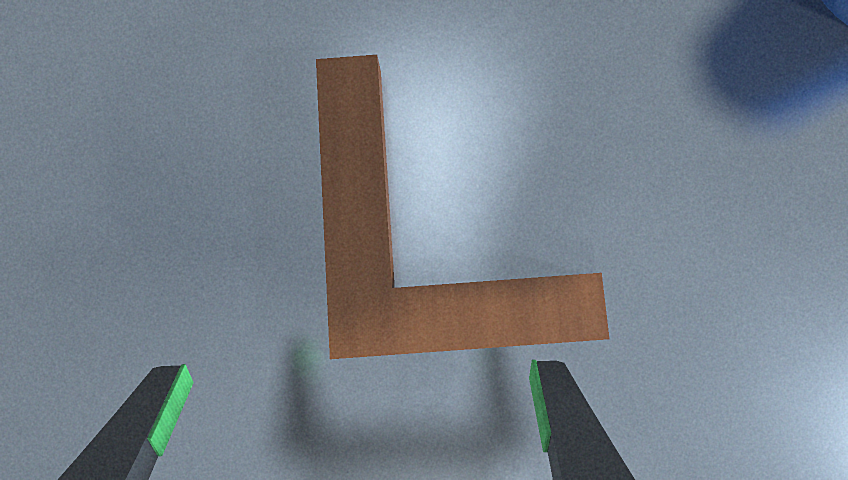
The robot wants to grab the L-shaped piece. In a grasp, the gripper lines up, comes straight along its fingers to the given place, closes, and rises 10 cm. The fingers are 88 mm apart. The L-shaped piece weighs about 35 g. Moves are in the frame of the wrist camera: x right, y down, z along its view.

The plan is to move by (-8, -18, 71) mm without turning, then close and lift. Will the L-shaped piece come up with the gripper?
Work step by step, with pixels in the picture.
Open fingertips: (249, 282) and (473, 278)
Their height above the table: -6 mm
Way in: a finger hits the L-shaped piece at (480, 345).
Answer: No
